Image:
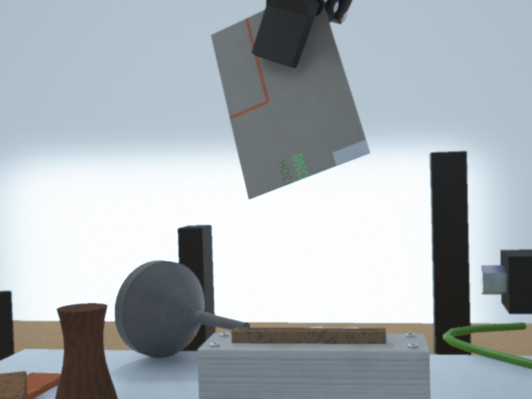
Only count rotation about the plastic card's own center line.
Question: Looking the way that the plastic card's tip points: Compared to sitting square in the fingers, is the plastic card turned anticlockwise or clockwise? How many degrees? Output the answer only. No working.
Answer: 2 deg anticlockwise

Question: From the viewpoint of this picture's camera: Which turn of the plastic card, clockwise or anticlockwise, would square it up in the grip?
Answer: Anticlockwise

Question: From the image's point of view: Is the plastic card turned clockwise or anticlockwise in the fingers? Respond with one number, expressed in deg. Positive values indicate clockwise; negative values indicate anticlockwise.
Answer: 2
